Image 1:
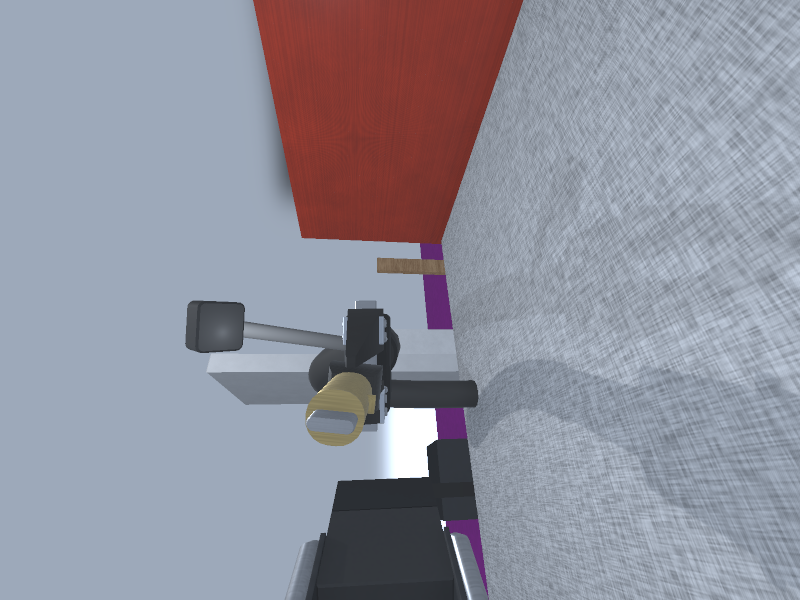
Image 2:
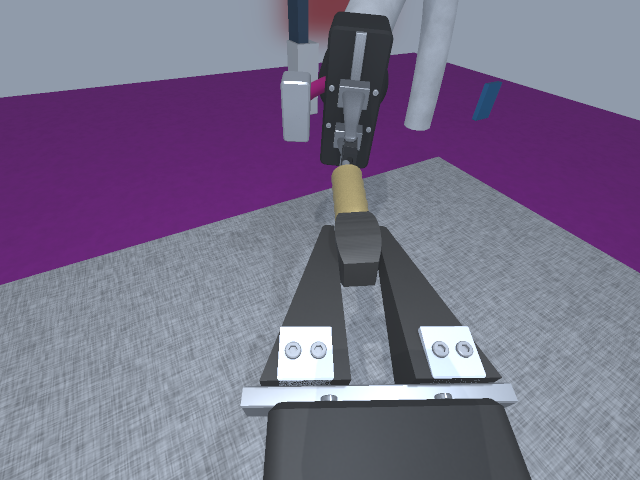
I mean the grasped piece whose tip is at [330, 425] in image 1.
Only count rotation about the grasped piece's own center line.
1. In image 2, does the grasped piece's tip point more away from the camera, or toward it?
away
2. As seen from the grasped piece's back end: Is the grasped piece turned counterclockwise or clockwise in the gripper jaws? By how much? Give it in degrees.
7 deg counterclockwise
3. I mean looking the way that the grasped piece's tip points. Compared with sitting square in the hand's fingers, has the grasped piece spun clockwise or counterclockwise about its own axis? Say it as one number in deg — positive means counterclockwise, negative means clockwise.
+7
